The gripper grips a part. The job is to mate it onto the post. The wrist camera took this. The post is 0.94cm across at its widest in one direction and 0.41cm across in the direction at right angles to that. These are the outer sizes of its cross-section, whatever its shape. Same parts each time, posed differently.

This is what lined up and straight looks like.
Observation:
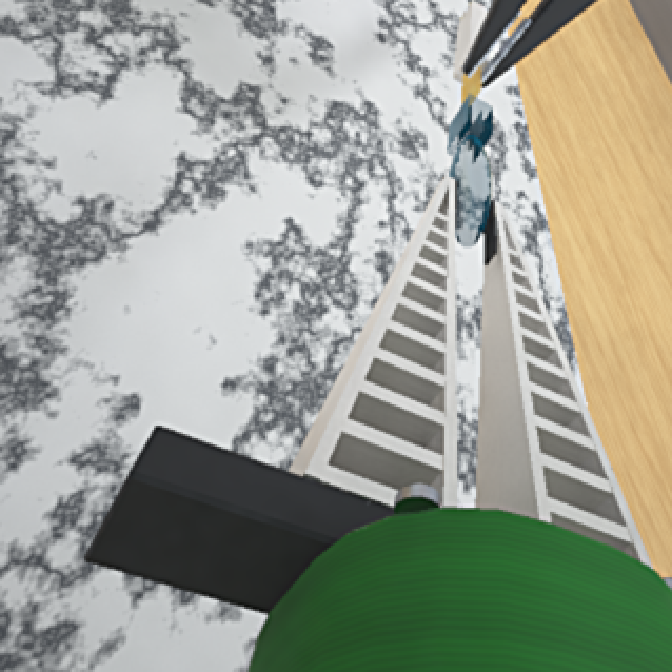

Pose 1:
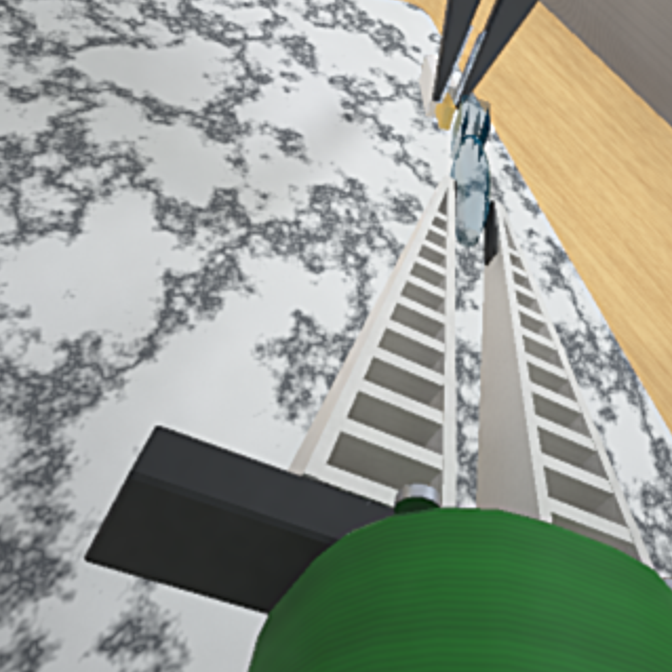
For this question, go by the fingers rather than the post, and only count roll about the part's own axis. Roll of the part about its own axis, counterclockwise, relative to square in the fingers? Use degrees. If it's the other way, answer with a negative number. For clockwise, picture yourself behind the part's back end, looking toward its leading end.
14

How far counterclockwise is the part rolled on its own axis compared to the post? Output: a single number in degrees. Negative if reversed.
0

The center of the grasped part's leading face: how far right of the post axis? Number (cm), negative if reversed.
0.80

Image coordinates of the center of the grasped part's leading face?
[470, 116]

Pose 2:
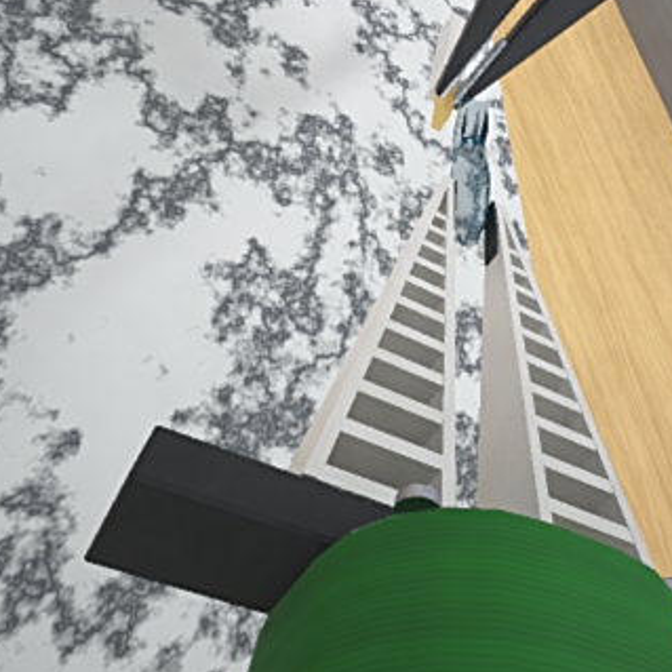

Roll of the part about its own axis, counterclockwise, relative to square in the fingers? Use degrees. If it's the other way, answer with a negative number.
19

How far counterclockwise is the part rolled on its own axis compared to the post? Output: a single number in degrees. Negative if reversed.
20

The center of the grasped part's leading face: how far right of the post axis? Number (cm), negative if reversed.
1.08

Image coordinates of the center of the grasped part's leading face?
[469, 117]

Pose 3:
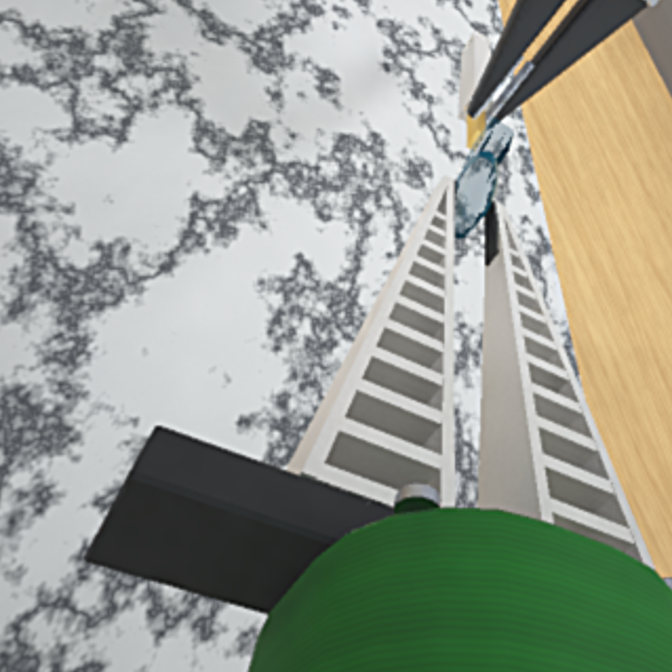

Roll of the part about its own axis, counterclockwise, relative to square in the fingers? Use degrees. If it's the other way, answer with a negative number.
0

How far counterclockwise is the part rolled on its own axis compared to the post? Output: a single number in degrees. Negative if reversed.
-1

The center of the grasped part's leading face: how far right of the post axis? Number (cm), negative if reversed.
0.68

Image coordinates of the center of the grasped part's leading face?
[492, 139]
